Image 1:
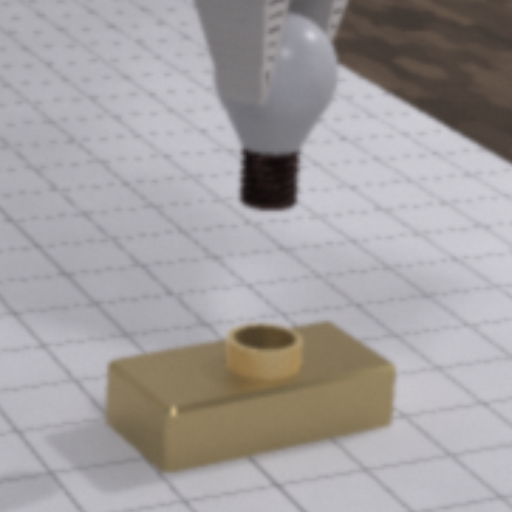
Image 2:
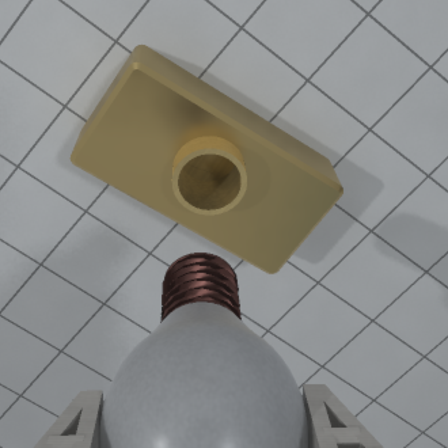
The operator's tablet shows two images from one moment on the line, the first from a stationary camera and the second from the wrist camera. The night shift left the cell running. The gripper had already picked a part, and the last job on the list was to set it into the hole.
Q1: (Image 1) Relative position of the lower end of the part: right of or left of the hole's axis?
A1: left

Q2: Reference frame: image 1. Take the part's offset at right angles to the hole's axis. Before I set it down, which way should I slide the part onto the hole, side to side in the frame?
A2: Right

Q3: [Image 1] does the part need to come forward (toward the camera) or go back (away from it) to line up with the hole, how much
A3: forward, 4 mm

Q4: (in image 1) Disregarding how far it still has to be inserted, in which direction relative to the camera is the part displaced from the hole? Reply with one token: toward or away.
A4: away

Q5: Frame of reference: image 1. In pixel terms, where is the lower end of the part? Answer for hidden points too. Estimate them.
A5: (267, 202)

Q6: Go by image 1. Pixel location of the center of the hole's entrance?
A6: (264, 337)

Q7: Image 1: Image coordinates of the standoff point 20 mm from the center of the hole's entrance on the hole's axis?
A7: (268, 272)

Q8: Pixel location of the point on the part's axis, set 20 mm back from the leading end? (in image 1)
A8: (271, 134)

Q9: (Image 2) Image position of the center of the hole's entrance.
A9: (209, 182)

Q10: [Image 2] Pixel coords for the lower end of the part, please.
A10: (200, 281)

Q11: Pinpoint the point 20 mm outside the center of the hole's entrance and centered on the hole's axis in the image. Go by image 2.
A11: (212, 221)

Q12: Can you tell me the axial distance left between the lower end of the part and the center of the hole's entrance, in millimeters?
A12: 40 mm

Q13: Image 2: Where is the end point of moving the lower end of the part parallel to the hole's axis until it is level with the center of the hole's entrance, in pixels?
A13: (197, 192)

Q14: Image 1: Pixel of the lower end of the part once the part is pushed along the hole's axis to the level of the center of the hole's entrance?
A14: (259, 331)
